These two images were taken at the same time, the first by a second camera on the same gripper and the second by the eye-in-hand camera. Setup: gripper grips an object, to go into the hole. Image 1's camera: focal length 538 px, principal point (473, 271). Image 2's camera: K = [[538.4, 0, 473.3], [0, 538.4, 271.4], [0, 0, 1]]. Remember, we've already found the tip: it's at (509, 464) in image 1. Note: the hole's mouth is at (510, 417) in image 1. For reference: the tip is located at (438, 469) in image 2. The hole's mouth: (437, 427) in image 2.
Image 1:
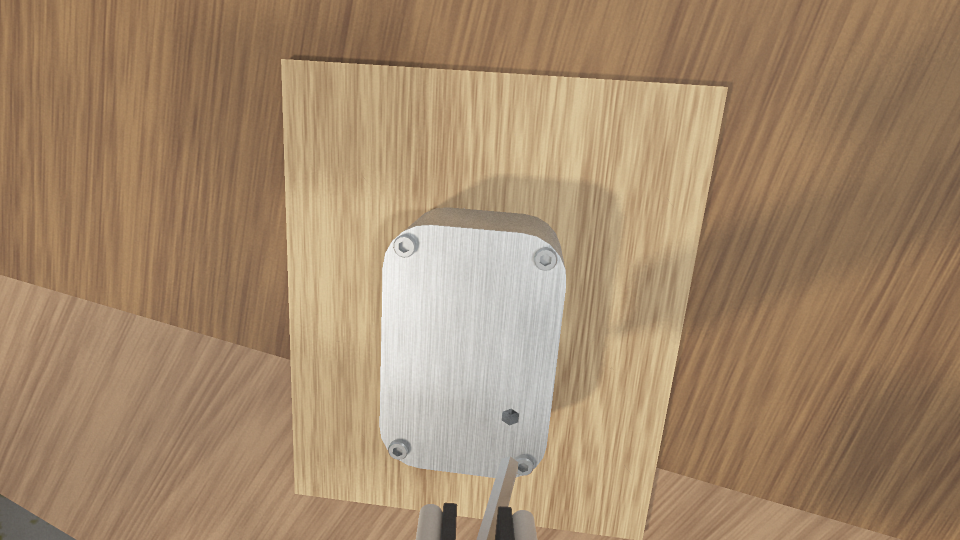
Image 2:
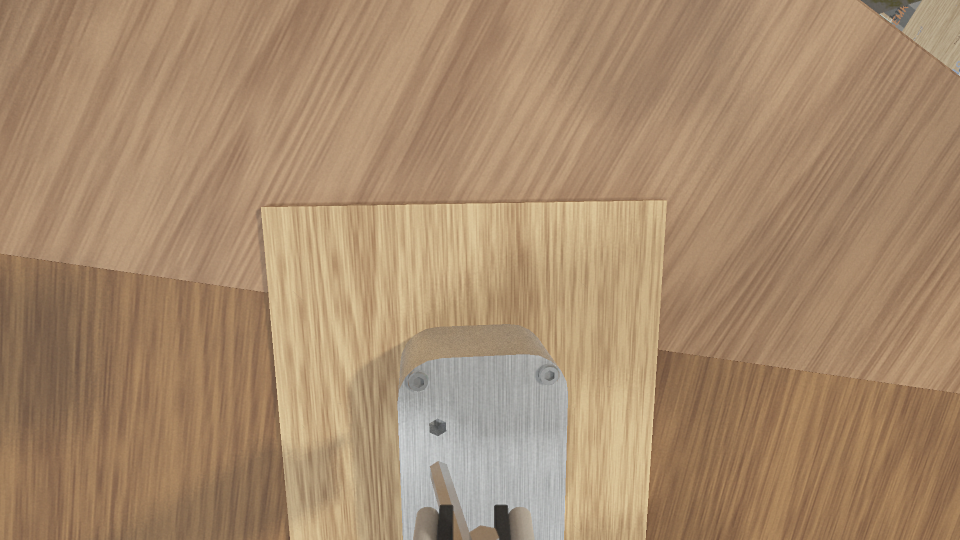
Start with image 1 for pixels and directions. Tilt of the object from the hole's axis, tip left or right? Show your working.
Tip at (509, 464)
20 mm back along its center line: (491, 527)
If it were straight, that would be at (504, 529)
The difference has a component of 13.0 px left
At about 5.35 px/mm, that's 13.0 / 5.35 = 2.4 mm
Its rear end leans asin(2.4 / 20) = 7° that way, so its tip points right
Answer: right
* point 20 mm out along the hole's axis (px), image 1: (506, 464)
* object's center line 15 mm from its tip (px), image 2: (450, 510)
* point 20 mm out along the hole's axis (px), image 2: (441, 470)
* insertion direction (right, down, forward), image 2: [-0.11, -0.20, 0.97]
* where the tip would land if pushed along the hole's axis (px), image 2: (434, 427)
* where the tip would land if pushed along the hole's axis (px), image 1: (513, 417)
